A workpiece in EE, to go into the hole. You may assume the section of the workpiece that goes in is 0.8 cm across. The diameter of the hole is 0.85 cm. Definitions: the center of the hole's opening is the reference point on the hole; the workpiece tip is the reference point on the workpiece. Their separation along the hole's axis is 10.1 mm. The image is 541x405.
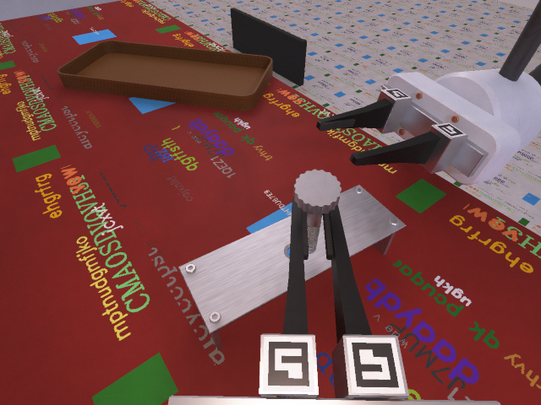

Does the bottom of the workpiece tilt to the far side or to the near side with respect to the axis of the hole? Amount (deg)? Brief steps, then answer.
Bottom at (308,247)
50 mm back along its center line: (316,192)
If it were straight, that would be at (319,178)
The difference has a component of 13.1 px to the near side
At about 1.6 px/mm, that's 13.1 / 1.6 = 8.2 mm
Its upper end leans asin(8.2 / 50) = 9° that way, so its bottom points to the far side
So: Far side, 9°
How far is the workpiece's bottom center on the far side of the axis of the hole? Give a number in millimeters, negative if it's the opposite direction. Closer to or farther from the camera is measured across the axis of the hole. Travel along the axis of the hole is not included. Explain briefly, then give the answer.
Bottom at (308,247), hole at (294,251)
Gap along the axis ≈ 10.1 mm
Pushed straight in, it lands at (307,258)
Its miss has a component of 5.2 px to the near side
Scale that way ≈ 1.45 px/mm
Offset = 5.2 / 1.45 = 3.6 mm
So: -3.6
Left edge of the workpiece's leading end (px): (301,246)
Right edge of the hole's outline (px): (301,252)
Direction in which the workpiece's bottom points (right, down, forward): [0.03, 0.57, 0.82]
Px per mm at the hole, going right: 1.8
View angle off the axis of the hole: 36°
